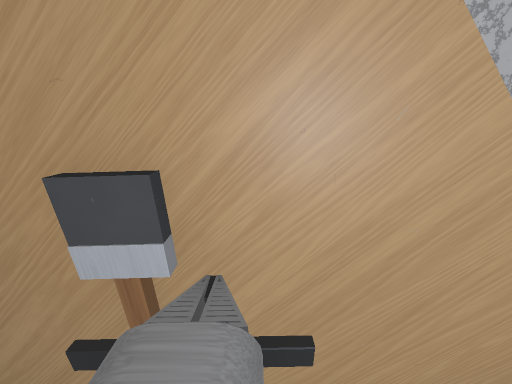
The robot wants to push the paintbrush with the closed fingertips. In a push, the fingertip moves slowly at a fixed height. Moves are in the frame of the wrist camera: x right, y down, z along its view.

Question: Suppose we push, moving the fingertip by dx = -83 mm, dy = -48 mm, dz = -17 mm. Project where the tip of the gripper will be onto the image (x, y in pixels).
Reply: (74, 211)

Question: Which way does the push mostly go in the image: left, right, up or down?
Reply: left

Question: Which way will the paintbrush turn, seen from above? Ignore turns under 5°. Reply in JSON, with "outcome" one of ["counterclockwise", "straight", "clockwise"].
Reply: {"outcome": "counterclockwise"}
